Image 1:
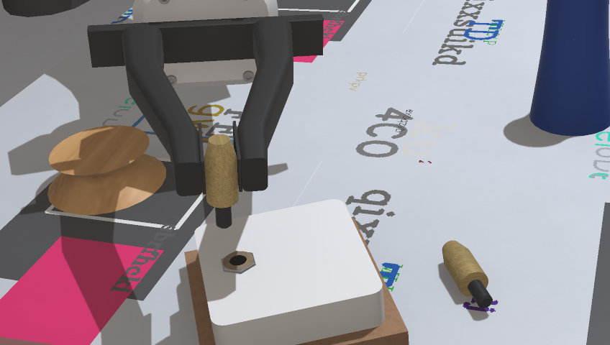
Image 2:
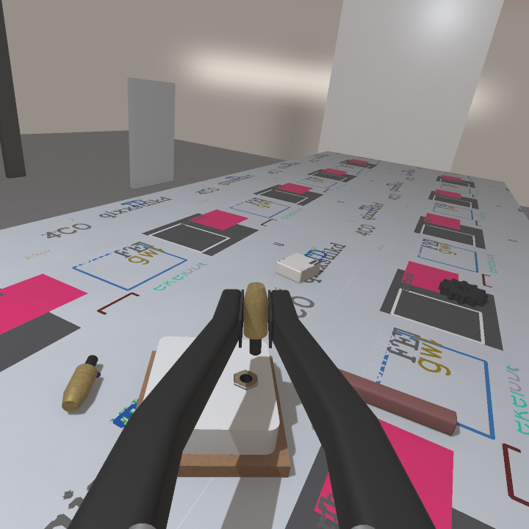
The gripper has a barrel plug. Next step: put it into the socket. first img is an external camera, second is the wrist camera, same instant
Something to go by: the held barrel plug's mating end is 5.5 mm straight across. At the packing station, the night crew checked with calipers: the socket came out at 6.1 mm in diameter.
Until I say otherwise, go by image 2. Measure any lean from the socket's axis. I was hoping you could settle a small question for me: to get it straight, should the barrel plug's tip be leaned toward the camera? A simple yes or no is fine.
No
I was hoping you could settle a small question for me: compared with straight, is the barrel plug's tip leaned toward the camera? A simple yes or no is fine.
Yes
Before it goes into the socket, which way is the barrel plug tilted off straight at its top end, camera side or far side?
Far side
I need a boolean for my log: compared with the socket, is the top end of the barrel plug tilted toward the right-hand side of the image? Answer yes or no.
no
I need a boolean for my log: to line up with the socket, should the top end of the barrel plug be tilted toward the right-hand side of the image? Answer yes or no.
yes
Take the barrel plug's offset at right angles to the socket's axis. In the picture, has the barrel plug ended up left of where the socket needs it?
No
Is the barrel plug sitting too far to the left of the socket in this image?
No
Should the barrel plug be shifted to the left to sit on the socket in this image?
Yes
